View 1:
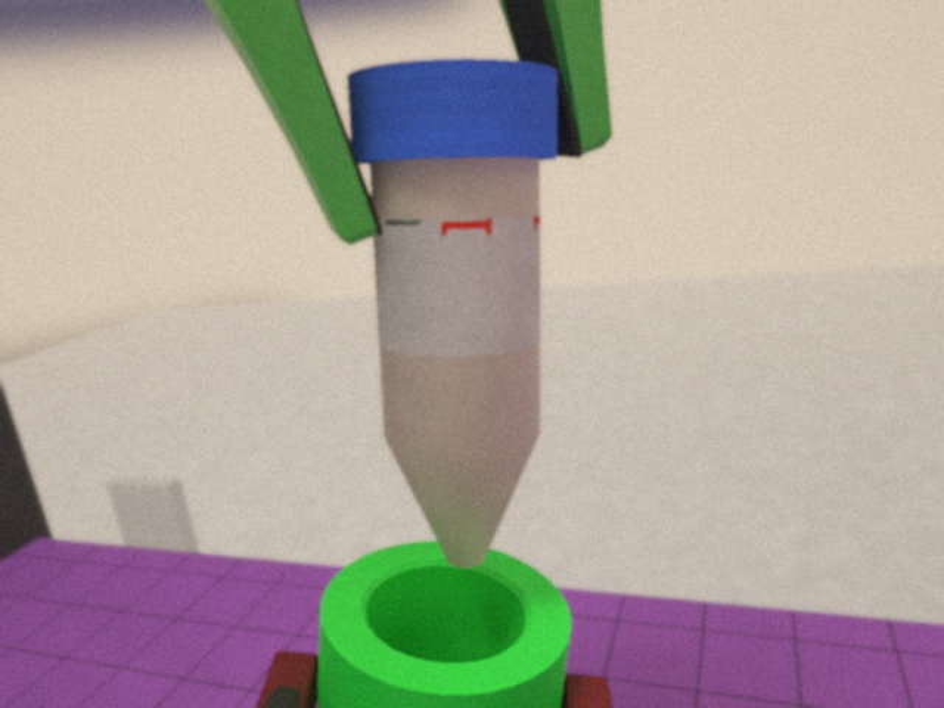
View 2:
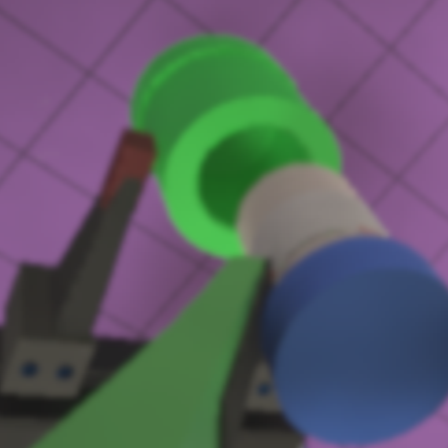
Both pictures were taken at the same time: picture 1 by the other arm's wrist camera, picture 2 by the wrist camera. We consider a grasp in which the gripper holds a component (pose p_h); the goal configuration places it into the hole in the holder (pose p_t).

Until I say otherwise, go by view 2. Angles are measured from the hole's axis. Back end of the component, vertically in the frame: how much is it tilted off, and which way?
5°, up

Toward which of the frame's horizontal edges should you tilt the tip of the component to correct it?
Toward the top edge

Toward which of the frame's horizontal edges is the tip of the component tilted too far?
Toward the bottom edge

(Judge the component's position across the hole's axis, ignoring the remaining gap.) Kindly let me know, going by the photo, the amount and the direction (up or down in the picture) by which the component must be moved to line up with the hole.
Down, 1 mm

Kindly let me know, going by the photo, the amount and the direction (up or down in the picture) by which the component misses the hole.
Up, 1 mm

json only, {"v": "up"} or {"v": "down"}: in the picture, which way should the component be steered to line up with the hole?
{"v": "down"}

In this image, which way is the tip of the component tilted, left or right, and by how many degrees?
Right, 4 degrees

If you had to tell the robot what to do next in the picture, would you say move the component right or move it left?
I'd say move it left.

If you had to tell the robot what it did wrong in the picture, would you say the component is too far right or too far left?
I'd say it's too far right.
